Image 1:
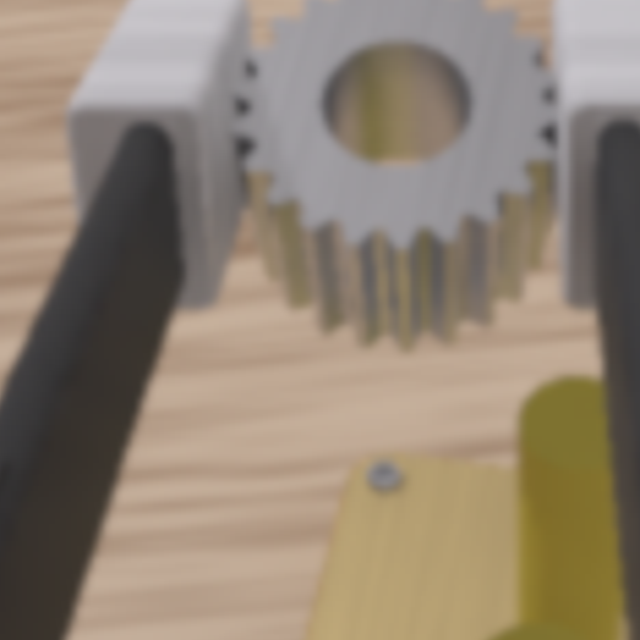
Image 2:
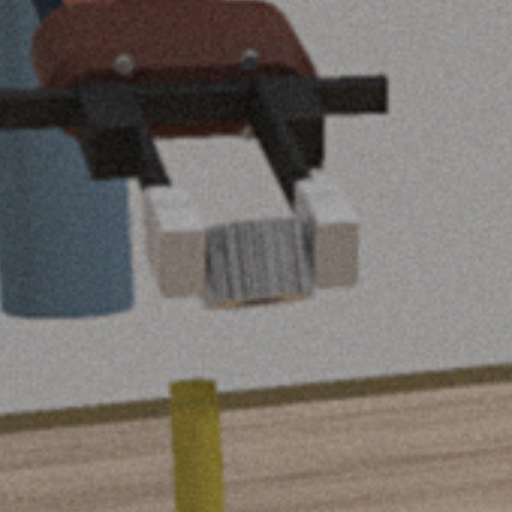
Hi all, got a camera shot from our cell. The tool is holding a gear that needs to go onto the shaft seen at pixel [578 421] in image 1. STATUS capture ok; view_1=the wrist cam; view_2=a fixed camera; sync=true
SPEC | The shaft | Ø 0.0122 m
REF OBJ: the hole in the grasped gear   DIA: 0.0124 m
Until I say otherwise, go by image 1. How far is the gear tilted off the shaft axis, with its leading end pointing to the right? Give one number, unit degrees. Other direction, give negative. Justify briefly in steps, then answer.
Leading end at (401, 216)
10 mm back along its center line: (399, 157)
If it were straight, that would be at (396, 133)
The difference has a component of 3.1 px to the right
At about 11.54 px/mm, that's 3.1 / 11.54 = 0.3 mm
Its tail end leans asin(0.3 / 10) = 2° that way, so its leading end points to the left
Answer: -2
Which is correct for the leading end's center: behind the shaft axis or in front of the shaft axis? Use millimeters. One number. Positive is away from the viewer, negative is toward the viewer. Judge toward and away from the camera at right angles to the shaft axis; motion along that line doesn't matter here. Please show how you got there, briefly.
Image 1: leading end at (401, 216), shaft at (578, 421)
Image 2: leading end at (259, 301), shaft at (194, 404)
Let g be the gap along the axis, d the offset away from image 1's camera, and s the offset to the right in image 1
s ≈ -16.6 mm
In image 1 it looks 17.6 mm out along the axis: 0.63 g + 0.77 d + 0.06 s = 17.6
In image 2 it looks 24.2 mm out along the axis: 0.98 g - 0.18 d - 0.03 s = 24.2
Solving: g = 24.9 mm, d = 3.8 mm
Answer: +3.8
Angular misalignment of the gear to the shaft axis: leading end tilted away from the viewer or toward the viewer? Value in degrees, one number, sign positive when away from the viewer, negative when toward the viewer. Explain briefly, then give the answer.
Leading end at (401, 216)
10 mm back along its center line: (399, 157)
If it were straight, that would be at (396, 133)
The difference has a component of 20.5 px toward the viewer
At about 7.76 px/mm, that's 20.5 / 7.76 = 2.6 mm
Its tail end leans asin(2.6 / 10) = 15° that way, so its leading end points away from the viewer
Answer: +15
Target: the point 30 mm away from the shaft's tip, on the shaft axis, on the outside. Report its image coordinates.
(587, 201)
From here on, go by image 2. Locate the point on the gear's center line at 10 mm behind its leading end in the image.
(254, 261)
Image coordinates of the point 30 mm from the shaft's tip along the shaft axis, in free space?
(188, 282)
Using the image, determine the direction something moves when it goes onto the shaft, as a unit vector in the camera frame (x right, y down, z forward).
[0.02, 0.97, 0.26]
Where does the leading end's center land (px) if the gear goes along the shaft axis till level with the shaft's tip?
(264, 402)
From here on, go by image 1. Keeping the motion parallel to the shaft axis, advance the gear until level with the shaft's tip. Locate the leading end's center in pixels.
(413, 394)
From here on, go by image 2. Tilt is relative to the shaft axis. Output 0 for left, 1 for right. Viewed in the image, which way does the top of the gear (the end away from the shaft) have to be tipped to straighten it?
1
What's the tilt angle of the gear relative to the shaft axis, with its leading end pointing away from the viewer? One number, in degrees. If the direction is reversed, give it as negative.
-15
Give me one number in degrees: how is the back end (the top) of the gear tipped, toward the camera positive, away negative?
-15°
